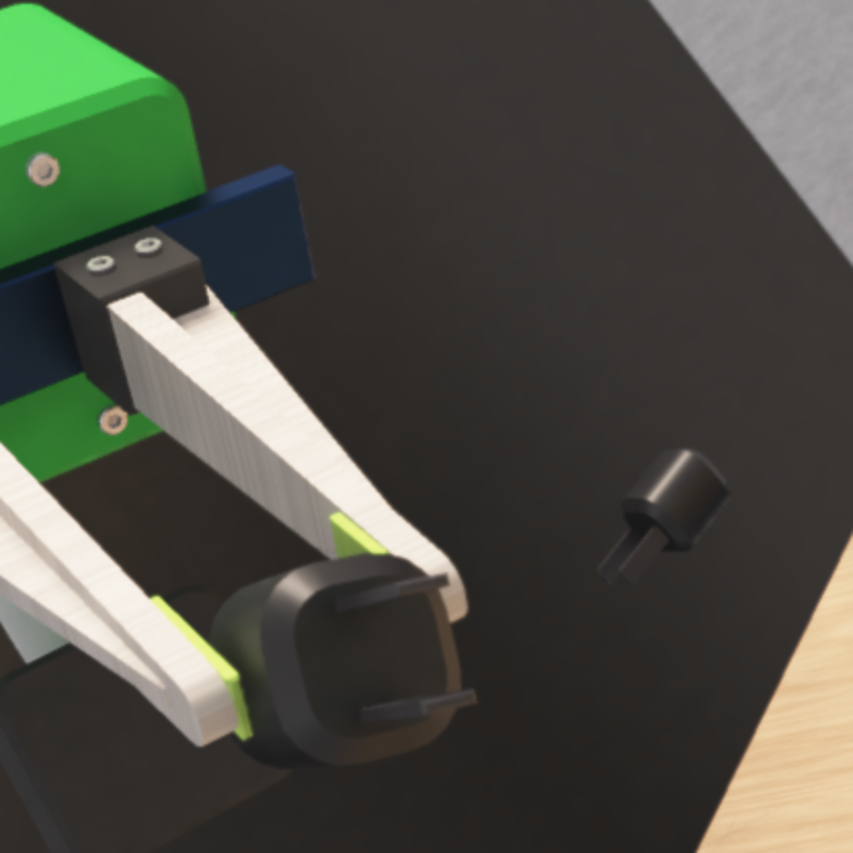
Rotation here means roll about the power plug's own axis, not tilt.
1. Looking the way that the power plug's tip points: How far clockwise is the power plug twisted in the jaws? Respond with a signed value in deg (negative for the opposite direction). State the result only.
-13
